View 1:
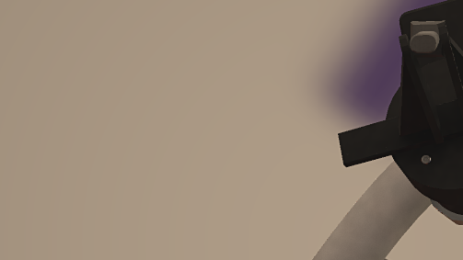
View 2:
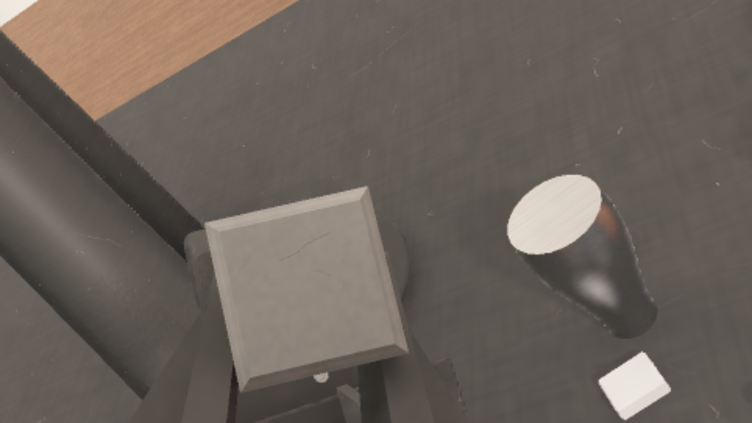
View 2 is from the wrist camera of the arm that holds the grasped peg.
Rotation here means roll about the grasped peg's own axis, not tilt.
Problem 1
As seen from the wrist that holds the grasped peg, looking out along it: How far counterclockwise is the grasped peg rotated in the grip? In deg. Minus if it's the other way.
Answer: 15.5

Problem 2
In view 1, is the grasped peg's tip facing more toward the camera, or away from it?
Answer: toward
